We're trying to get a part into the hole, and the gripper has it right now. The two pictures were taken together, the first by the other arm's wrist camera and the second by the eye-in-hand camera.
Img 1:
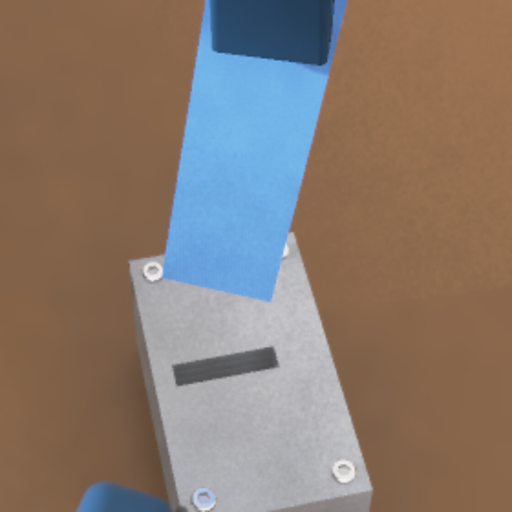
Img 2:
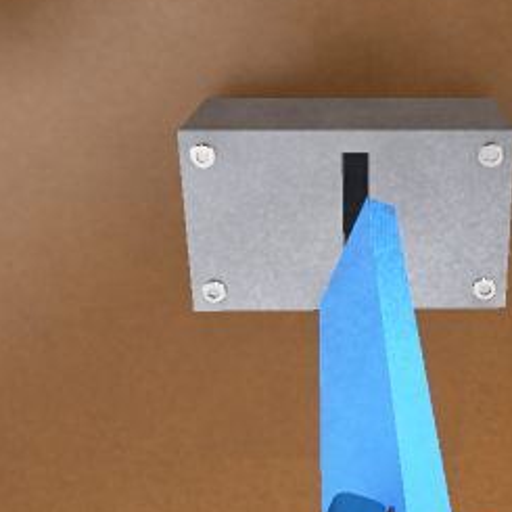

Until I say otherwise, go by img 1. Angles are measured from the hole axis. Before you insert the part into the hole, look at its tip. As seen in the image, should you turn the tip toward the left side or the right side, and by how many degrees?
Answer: The right side, 8 degrees
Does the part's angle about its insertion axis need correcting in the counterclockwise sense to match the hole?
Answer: Yes.
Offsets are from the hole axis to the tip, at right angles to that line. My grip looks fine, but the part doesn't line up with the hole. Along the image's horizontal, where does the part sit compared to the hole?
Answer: To the left of it.
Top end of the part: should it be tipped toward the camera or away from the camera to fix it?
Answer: toward
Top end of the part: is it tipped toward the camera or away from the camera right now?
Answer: away
